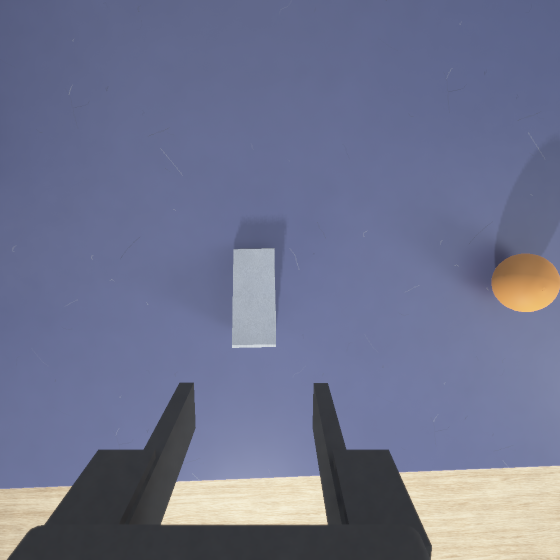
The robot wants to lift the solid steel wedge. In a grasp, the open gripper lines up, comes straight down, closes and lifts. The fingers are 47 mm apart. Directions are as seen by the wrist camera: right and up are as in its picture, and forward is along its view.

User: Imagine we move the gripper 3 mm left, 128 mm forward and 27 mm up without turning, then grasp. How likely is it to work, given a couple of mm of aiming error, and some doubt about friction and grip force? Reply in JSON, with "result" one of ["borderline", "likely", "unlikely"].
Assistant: {"result": "likely"}
